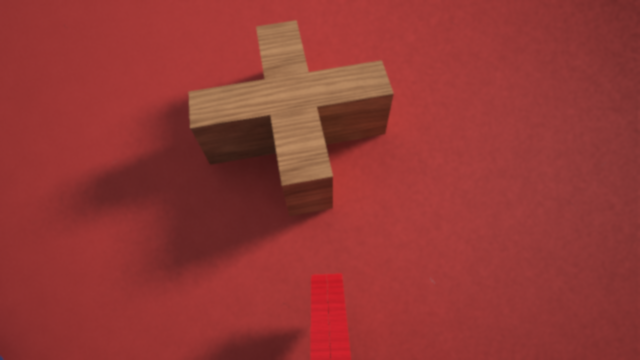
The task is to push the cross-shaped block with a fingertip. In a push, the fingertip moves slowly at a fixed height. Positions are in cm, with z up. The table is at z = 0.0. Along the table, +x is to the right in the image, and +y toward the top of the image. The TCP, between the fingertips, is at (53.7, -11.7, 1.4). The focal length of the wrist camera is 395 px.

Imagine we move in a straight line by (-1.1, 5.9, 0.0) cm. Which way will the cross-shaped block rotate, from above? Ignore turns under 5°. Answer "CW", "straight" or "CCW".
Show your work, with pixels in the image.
The push goes from (327, 289) to (301, 157).
In the image, it goes mostly up.
The center of mass is at (293, 114).
The push's line passes through the center of mass.
Pushing up, through the center of mass, slides it with almost no turn.
Answer: straight
